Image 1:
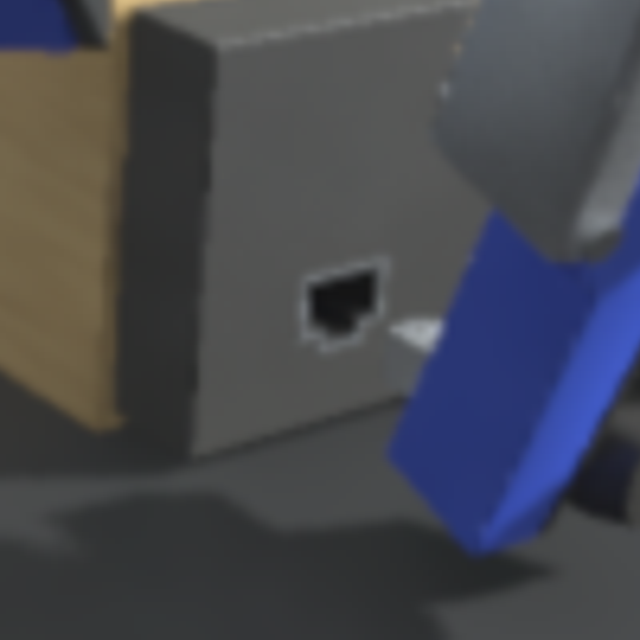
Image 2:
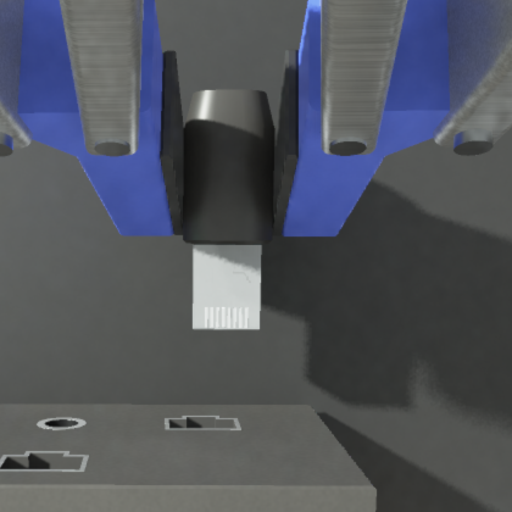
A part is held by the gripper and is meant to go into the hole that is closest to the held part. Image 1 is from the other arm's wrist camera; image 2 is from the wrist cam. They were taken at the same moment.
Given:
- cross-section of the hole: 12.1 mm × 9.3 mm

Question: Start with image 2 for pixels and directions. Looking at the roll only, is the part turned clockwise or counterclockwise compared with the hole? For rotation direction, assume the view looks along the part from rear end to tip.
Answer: Clockwise
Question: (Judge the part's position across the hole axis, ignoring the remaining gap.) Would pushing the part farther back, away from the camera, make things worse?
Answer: No
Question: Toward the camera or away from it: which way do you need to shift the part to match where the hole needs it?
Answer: Away
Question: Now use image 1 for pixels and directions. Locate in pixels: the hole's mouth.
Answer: (343, 299)
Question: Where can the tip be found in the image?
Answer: (418, 346)
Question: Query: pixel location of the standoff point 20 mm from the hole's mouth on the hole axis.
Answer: (452, 357)
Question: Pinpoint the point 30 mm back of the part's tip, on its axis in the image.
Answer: (601, 445)
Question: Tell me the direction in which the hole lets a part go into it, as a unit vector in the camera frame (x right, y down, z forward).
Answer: [-0.64, -0.37, 0.68]
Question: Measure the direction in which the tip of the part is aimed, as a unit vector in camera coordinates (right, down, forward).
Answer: [-0.64, -0.37, 0.68]
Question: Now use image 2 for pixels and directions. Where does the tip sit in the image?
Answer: (226, 327)
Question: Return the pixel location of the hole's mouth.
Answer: (202, 424)
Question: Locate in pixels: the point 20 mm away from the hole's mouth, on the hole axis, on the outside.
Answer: (203, 315)
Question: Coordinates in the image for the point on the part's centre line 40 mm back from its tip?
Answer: (229, 95)
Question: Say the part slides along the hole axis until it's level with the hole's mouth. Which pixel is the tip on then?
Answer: (224, 426)
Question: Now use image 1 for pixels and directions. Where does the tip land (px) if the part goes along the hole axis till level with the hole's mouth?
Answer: (320, 293)
